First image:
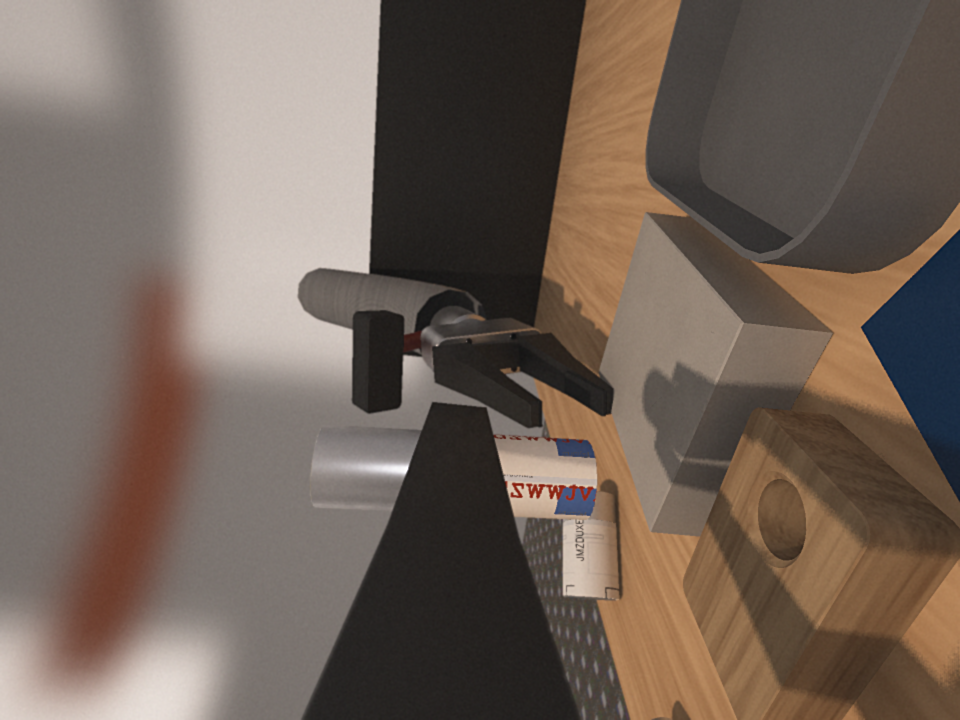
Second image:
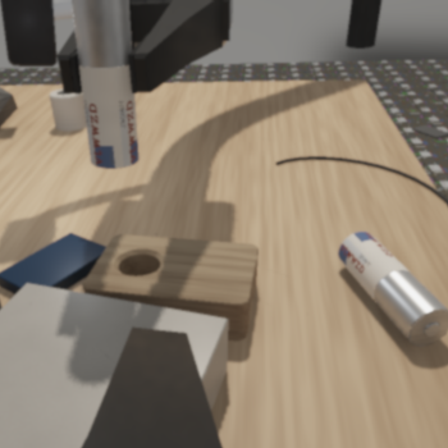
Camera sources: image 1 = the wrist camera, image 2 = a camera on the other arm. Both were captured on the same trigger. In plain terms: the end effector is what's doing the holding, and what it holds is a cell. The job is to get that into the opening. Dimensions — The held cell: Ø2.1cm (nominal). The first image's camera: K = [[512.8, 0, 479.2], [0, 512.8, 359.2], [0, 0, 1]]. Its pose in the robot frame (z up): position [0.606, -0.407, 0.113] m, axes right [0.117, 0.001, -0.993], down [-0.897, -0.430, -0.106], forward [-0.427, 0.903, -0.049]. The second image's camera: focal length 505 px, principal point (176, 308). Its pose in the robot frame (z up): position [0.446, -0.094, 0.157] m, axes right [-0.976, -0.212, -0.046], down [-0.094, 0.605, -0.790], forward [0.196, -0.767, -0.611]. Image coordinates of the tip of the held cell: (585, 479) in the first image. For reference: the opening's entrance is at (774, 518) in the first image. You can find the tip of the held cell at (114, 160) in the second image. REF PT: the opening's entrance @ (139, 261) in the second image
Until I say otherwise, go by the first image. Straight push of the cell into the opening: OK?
Not yet. Swing the cell's back end 2 degrees toward the top of the picture, pivoting on its tip. Shift the cell 6 mm toward the bottom of the picture and 2 mm further from the camera. Then guide it straight in.
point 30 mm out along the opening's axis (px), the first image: (667, 508)
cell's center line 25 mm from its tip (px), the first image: (493, 474)
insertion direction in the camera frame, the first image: [0.99, 0.11, 0.05]
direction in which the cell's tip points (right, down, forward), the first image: [0.99, 0.07, 0.08]
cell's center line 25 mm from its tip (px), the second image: (109, 100)
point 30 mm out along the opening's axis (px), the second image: (133, 207)
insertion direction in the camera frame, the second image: [0.05, 0.79, 0.61]
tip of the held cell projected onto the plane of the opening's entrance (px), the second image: (127, 263)
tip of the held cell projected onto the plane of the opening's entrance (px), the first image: (776, 497)
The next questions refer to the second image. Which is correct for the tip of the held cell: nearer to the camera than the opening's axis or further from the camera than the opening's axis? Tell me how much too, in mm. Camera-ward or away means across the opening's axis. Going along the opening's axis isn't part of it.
0 mm
